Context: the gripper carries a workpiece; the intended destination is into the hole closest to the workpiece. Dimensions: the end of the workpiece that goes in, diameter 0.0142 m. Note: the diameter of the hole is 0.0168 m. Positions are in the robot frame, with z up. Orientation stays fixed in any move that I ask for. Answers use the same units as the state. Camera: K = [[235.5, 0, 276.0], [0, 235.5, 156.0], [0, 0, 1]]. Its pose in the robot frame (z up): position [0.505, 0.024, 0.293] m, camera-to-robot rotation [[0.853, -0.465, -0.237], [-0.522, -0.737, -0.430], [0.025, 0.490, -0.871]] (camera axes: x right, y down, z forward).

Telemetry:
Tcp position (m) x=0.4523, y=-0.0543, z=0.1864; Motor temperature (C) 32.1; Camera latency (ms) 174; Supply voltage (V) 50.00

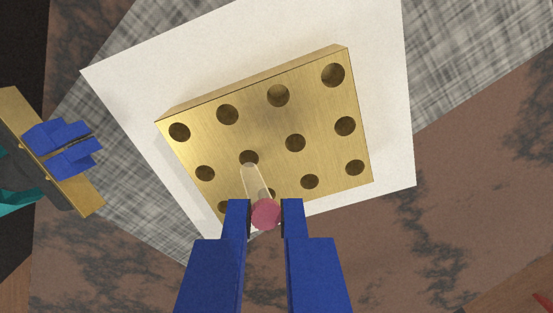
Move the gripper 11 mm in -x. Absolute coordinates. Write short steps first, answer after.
Now at x=0.4523, y=-0.0543, z=0.1864
Move by x=-0.0110, y=0.0000, z=0.0000
x: 0.4523 - 0.0110 = 0.4413
y: -0.0543 + 0.0000 = -0.0543
z: 0.1864 + 0.0000 = 0.1864
Answer: x=0.4413, y=-0.0543, z=0.1864
